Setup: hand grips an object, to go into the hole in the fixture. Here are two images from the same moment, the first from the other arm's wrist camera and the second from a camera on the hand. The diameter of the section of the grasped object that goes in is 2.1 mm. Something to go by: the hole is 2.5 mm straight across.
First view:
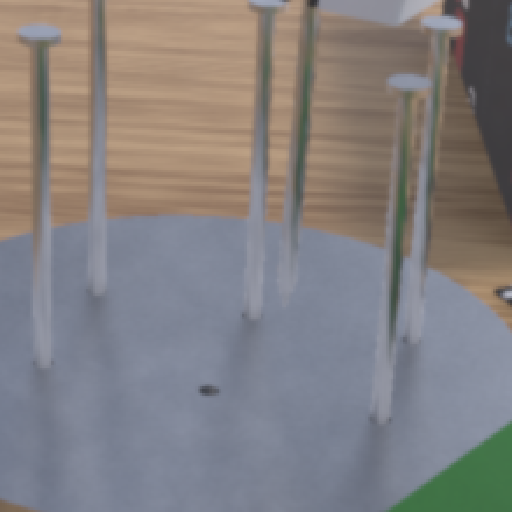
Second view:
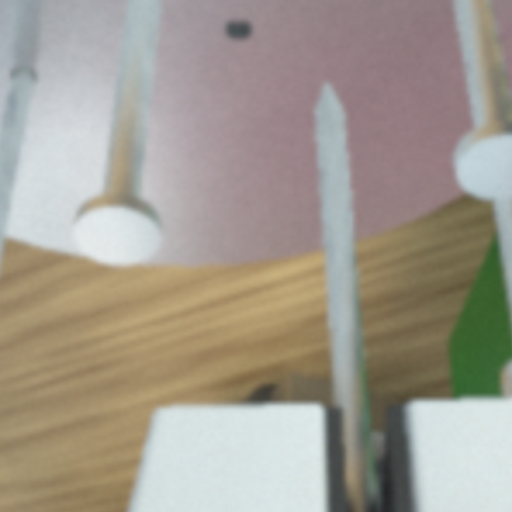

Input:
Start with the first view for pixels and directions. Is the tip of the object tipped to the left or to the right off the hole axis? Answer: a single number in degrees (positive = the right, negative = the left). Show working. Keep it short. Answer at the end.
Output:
Tip at (284, 306)
30 mm back along its center line: (307, 54)
If it were straight, that would be at (299, 55)
The difference has a component of 8.1 px to the right
At about 9.37 px/mm, that's 8.1 / 9.37 = 0.9 mm
Its back end leans asin(0.9 / 30) = 2° that way, so its tip points to the left
=> -2
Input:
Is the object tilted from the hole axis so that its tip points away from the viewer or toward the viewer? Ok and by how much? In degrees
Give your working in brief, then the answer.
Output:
If it were straight, the object would be seen about 63° from end-on
It's seen about 64° from end-on
Its back end leans 64 - 63 = 1° away from the viewer, so its tip points toward the viewer
=> 1 degree toward
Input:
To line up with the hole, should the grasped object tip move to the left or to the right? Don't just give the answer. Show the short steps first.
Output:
Tip at (284, 306), hole at (208, 390)
Gap along the axis ≈ 11.5 mm
Pushed straight in, it lands at (279, 393)
Its miss has a component of 70.6 px to the right
Scale that way ≈ 8.55 px/mm
Offset = 70.6 / 8.55 = 8.3 mm
=> Left
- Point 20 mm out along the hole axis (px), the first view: (214, 234)
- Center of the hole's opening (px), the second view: (238, 29)
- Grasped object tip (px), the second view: (327, 84)
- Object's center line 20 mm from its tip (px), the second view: (342, 279)
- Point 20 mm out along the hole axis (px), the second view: (233, 198)
